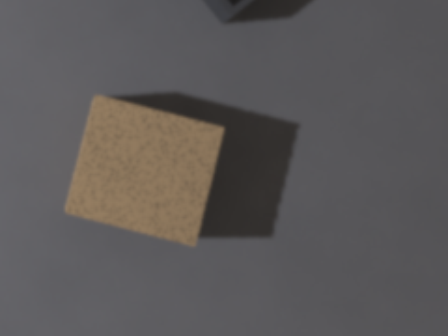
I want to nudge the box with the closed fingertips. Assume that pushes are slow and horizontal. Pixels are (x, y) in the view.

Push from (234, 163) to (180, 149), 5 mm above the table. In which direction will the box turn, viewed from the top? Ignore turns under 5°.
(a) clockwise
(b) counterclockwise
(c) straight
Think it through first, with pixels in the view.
In the view, it goes mostly left.
The center of mass is at (142, 168).
The push's line passes above the center of mass.
Pushing left, above the center of mass, turns it counterclockwise.
Answer: b
